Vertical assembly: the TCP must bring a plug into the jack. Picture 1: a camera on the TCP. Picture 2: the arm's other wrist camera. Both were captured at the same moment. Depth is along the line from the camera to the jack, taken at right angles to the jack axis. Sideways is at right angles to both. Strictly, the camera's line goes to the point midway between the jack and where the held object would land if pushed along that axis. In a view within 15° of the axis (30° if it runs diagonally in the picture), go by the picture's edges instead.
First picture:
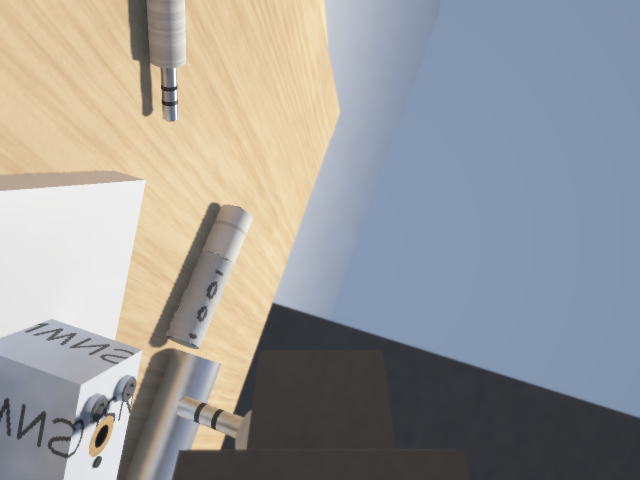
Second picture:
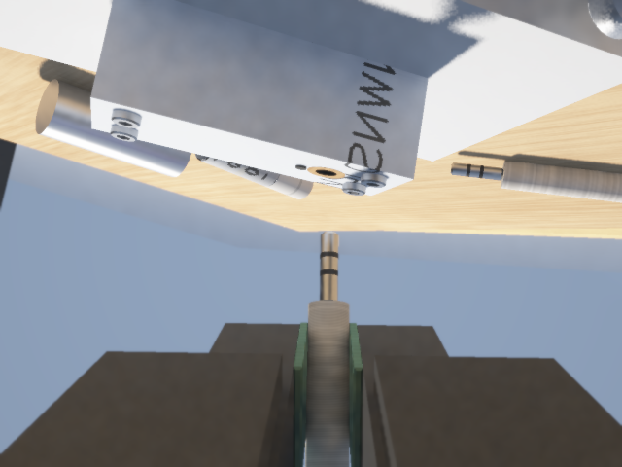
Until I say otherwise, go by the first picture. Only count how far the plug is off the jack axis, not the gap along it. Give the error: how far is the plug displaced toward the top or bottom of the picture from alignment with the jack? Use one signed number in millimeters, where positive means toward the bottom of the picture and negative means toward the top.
-9.1 mm

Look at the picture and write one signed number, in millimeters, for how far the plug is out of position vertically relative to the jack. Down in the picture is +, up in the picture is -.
-9.1 mm

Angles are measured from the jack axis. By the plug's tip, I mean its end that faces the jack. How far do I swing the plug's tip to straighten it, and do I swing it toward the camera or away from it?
12°, toward the camera

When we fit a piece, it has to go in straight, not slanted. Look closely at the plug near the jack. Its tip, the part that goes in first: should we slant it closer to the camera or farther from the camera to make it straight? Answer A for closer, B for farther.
A

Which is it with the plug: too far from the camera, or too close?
Too far from the camera, 4.8 mm.

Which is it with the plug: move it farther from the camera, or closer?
Move it closer to the camera, 4.8 mm.

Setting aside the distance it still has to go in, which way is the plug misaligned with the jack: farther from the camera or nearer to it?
Farther

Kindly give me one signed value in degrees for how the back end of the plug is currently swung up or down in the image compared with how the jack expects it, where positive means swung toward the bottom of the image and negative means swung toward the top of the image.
+2°

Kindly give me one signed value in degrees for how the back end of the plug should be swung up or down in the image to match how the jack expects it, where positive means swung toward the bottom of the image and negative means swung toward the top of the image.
-2°
